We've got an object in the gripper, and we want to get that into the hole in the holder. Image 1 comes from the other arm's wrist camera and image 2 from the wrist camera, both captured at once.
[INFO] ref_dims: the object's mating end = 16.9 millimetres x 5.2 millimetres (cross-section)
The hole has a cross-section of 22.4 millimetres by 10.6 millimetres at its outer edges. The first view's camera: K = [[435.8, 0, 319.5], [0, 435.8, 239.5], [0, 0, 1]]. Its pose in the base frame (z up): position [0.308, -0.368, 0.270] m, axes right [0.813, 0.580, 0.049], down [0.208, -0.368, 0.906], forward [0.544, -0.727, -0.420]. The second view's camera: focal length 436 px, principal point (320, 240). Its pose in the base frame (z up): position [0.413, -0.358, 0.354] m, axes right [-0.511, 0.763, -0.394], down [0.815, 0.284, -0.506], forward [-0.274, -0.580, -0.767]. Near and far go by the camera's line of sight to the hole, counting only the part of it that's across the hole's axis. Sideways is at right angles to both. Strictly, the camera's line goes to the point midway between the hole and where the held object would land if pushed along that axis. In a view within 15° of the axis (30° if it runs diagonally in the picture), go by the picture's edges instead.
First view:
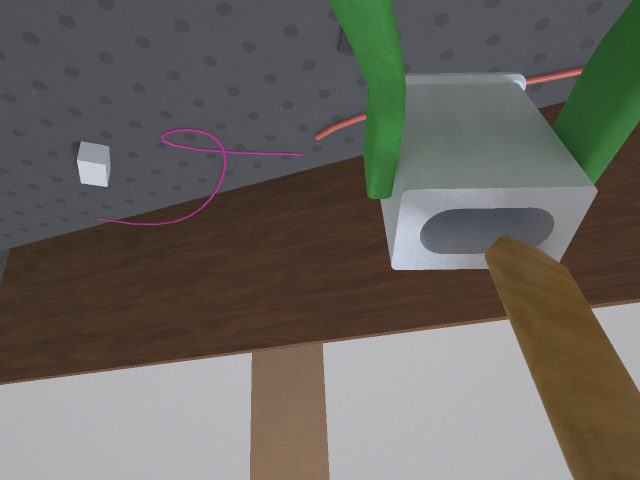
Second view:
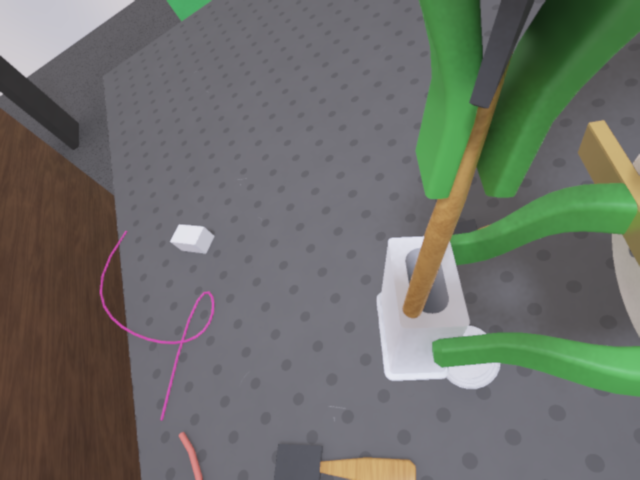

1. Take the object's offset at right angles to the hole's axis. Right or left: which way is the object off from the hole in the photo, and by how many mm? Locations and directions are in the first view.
Right, 3.8 mm
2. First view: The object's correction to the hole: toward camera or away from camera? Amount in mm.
Toward camera, 6.7 mm.
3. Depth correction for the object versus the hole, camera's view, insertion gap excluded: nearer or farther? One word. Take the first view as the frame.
nearer
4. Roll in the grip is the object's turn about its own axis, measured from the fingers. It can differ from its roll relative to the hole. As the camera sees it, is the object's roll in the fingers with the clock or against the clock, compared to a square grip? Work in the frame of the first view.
with the clock
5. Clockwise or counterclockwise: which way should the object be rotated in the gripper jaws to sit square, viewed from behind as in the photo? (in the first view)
Counterclockwise
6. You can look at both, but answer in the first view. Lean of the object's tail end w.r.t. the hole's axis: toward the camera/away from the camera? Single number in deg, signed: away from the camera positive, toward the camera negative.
-2
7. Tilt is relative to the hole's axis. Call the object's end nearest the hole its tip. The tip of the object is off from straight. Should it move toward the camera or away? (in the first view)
toward
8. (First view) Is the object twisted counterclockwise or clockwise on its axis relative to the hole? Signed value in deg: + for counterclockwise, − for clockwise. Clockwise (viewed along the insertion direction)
-28
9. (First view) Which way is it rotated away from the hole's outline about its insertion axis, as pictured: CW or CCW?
CW
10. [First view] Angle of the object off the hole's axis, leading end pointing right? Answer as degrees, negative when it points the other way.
-1
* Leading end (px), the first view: (519, 248)
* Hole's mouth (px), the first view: (486, 232)
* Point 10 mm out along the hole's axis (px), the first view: (504, 277)
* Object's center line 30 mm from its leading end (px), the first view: (601, 414)
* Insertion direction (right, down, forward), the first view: [-0.01, -0.70, 0.71]
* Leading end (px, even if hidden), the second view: (416, 299)
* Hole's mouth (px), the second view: (426, 278)
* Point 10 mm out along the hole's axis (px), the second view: (431, 259)
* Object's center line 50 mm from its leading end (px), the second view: (461, 171)
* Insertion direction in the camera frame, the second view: [0.05, 0.59, 0.81]
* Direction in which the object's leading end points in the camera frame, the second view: [0.01, 0.60, 0.80]
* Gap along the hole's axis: 0.3 mm
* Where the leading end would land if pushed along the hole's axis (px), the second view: (416, 299)
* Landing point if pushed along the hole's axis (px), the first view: (518, 247)
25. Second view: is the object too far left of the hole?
yes
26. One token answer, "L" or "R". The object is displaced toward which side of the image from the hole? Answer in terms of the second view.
L
